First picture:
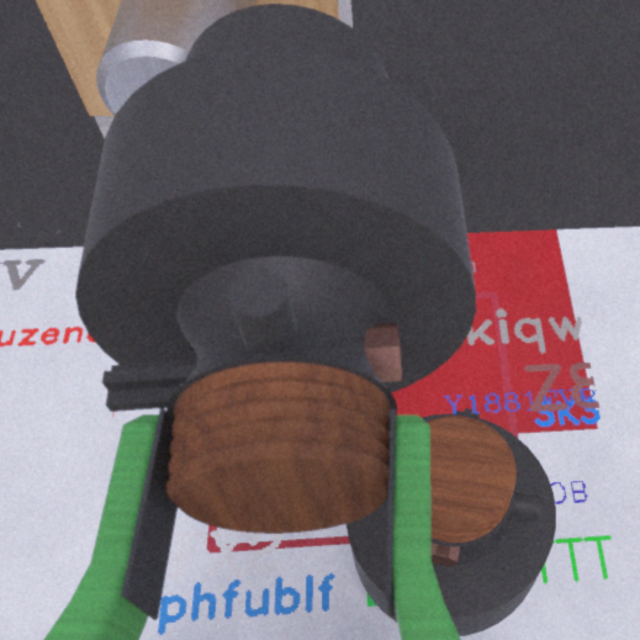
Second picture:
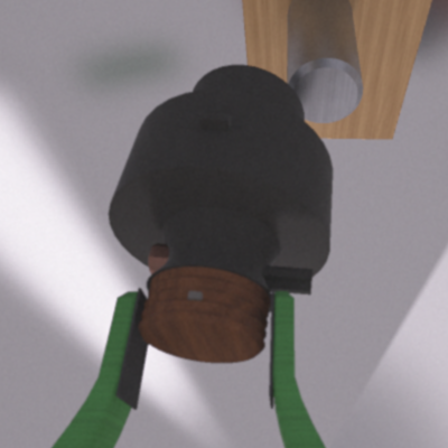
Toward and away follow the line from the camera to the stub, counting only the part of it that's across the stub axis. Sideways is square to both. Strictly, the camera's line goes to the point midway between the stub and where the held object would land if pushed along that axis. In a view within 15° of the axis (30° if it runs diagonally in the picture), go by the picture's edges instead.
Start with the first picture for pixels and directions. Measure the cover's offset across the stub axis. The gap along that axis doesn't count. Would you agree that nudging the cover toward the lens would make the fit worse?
Yes

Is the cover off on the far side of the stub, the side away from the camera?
No

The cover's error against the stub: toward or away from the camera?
Toward

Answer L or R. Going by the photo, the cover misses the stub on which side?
R

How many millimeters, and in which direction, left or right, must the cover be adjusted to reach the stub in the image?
19.4 mm, left

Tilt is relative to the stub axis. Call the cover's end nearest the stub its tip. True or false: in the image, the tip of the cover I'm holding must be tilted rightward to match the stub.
True
